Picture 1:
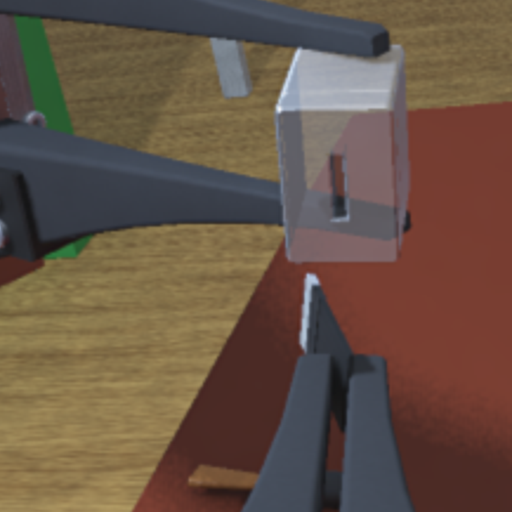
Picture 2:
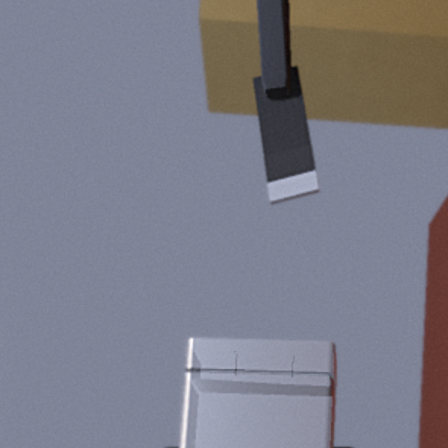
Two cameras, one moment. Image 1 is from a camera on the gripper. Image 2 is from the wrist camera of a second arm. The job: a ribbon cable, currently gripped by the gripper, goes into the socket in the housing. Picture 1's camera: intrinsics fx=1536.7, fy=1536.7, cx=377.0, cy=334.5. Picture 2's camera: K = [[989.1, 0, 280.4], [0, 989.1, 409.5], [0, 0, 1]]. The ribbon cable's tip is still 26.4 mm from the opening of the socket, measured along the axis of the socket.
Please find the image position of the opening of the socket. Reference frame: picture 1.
(338, 187)
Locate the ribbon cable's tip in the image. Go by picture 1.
(307, 308)
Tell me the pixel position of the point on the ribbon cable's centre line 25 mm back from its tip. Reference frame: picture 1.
(341, 379)
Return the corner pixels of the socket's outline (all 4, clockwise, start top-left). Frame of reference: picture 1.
(329, 156), (342, 156), (346, 219), (334, 219)
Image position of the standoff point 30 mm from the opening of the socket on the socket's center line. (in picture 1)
(312, 297)
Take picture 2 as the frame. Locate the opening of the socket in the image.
(265, 352)
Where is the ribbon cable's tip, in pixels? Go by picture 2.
(294, 197)
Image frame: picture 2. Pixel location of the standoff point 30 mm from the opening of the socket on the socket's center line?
(275, 179)
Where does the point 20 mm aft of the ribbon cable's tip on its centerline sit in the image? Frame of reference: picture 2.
(281, 109)
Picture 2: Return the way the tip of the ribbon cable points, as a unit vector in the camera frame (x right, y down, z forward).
[0.11, 0.87, -0.49]
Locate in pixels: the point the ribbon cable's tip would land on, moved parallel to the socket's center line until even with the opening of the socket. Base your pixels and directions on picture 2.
(286, 351)
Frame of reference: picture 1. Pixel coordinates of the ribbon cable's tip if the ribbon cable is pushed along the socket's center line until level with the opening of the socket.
(330, 212)
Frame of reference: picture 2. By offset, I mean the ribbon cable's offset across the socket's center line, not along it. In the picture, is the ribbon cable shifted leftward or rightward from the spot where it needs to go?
It's shifted rightward.
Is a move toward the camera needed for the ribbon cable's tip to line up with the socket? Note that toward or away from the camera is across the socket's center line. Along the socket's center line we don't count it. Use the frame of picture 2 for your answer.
no
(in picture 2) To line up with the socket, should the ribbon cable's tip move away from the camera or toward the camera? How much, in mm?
away, 1.6 mm
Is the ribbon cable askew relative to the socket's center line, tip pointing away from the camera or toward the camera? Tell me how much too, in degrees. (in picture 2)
toward, 17 deg
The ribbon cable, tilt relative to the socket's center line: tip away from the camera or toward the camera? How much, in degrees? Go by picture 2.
toward, 17 deg
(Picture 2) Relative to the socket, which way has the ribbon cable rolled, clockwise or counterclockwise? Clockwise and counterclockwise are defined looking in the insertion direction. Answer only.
clockwise
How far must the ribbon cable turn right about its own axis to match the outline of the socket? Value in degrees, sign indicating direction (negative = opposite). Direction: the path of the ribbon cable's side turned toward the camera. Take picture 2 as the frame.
9
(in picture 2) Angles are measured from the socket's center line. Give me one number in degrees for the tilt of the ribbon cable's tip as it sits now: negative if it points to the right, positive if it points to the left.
-9°
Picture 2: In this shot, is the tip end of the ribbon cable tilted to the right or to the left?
It's tilted to the right.
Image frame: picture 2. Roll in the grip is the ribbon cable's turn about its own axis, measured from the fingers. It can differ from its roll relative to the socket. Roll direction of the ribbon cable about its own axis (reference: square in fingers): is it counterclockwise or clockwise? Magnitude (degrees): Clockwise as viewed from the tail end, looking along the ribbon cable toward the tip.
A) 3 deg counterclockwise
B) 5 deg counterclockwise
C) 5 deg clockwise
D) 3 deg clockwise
C
